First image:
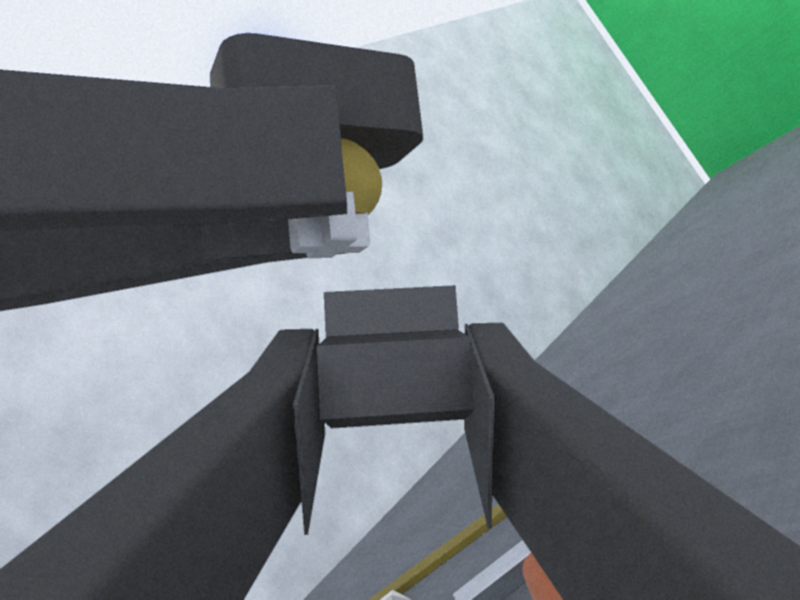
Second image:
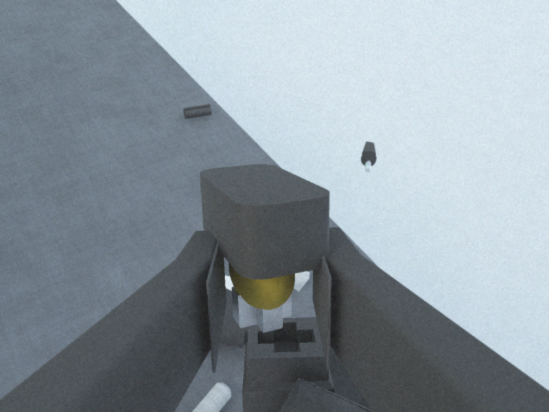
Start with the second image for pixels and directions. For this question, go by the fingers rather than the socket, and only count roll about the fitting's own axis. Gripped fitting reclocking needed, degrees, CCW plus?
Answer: -22°
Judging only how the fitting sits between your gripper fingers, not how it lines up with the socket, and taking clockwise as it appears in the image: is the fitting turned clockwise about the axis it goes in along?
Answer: No
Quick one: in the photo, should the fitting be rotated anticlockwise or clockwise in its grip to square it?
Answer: It should be rotated clockwise in its grip.
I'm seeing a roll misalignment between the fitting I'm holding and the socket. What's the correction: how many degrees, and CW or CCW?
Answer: 22° CW
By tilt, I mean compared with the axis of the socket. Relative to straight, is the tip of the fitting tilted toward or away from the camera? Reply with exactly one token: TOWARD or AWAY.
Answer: AWAY
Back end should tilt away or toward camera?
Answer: away
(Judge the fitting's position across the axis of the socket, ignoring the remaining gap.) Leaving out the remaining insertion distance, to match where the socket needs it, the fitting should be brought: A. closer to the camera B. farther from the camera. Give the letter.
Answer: B
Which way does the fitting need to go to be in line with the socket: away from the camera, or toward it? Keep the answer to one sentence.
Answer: It needs to go away from the camera.
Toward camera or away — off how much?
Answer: 10.5 mm toward the camera.
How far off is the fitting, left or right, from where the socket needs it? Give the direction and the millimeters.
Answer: 6.8 mm left
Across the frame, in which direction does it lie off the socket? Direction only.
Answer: left
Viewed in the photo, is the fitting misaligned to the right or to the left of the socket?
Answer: Left
